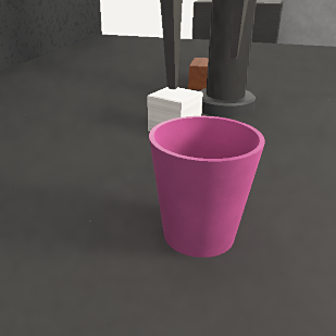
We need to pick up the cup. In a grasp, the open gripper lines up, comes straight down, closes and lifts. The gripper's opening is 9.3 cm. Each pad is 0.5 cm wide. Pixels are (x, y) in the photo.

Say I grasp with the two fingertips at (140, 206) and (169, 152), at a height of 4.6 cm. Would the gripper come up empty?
Yes
